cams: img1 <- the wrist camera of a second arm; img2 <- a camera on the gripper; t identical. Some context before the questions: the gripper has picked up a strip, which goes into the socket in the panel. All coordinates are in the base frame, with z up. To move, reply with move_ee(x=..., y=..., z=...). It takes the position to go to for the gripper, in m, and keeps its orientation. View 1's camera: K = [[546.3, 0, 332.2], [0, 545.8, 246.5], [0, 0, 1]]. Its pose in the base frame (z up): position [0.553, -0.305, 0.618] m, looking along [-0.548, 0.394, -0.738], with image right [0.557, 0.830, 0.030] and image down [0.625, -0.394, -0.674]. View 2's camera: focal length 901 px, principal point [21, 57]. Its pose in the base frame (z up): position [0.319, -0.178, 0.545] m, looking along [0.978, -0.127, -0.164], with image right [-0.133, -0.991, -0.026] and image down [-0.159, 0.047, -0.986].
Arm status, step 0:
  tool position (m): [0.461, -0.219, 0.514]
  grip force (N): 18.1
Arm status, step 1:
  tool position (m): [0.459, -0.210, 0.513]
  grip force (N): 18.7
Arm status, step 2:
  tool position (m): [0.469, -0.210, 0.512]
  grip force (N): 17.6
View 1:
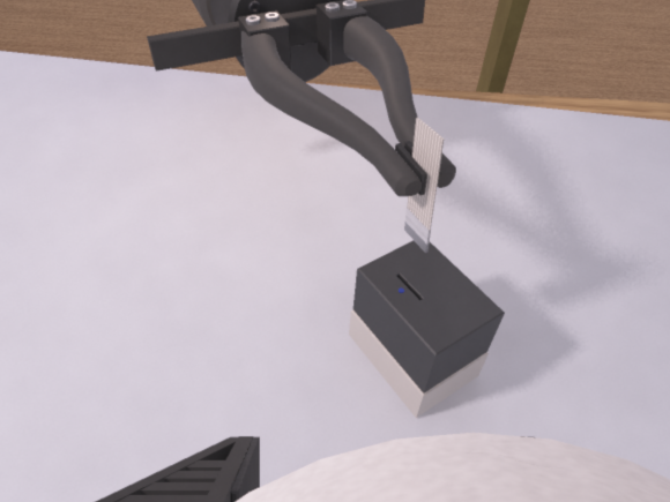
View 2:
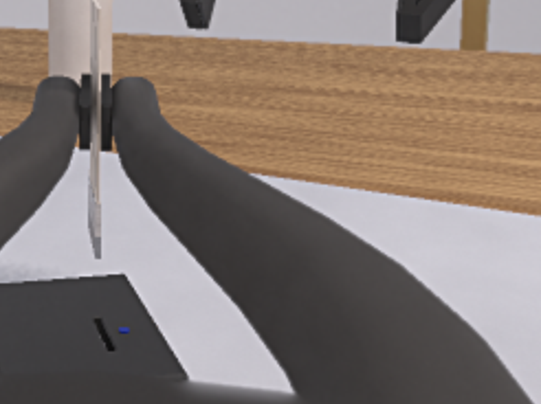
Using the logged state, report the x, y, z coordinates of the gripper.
[0.469, -0.210, 0.512]
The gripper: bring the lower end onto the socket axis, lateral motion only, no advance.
move_ee(x=0.473, y=-0.212, z=0.512)
